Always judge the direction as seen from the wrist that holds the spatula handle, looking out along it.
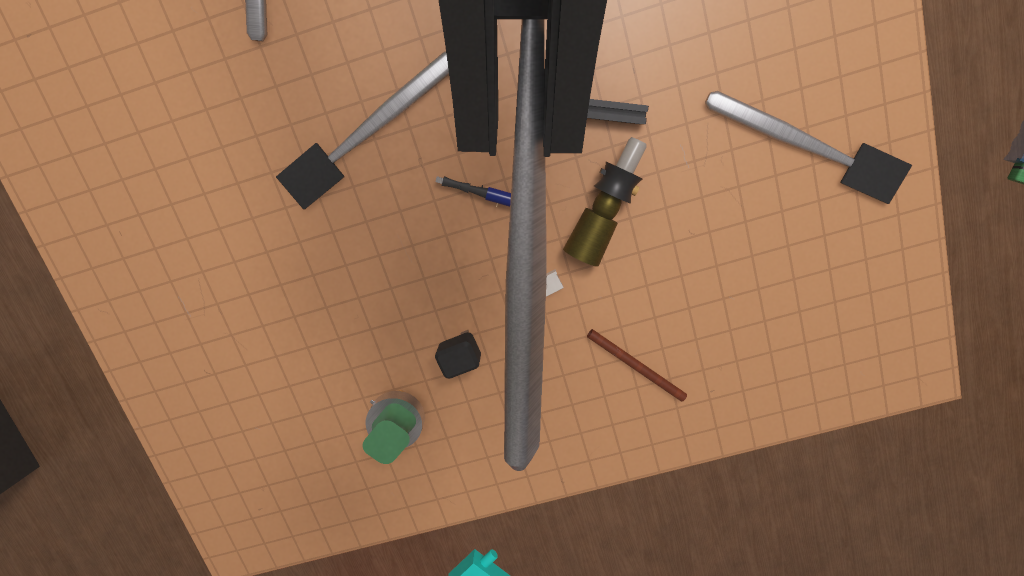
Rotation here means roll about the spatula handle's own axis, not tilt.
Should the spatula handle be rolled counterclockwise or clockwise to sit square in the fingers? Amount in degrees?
28° counterclockwise
